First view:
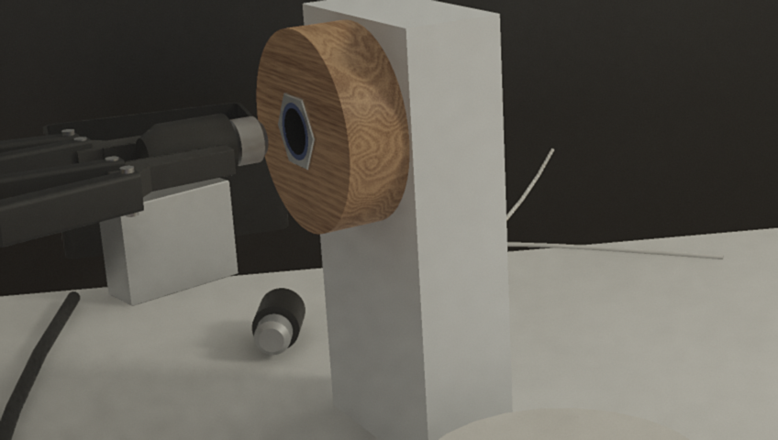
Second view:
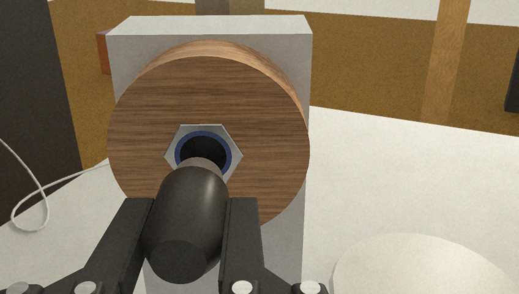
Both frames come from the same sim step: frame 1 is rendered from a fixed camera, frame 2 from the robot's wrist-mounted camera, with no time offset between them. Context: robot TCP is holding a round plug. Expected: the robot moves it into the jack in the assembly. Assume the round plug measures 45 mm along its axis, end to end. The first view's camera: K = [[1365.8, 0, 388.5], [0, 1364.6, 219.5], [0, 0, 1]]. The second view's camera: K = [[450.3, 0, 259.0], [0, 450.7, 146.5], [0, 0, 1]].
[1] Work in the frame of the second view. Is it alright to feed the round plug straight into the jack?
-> Yes. It's lined up and straight, so slide it straight in.
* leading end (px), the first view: x=261, y=138
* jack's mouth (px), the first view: x=295, y=131
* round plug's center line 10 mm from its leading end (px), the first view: x=236, y=142
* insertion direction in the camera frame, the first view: [0.87, -0.20, 0.46]
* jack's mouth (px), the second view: x=203, y=156
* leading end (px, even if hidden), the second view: x=199, y=175
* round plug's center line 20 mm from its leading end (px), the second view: x=191, y=207
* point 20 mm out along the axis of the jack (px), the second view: x=196, y=184
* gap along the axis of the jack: 13.6 mm
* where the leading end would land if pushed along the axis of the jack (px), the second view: x=203, y=156
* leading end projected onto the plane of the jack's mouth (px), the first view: x=295, y=131

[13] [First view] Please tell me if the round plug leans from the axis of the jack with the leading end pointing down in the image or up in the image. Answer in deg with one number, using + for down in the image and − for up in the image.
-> 1
